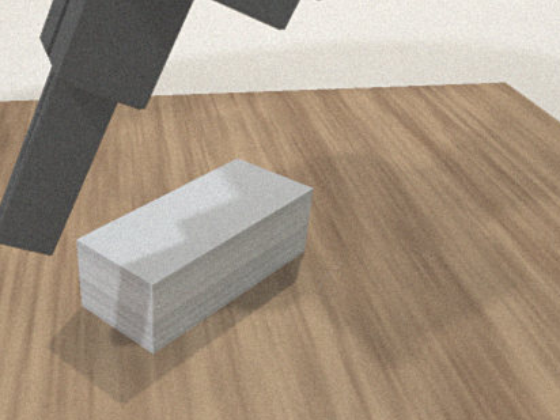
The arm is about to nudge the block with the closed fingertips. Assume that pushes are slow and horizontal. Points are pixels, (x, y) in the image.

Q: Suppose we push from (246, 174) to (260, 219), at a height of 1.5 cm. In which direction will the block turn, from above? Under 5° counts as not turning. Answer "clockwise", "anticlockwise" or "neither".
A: clockwise
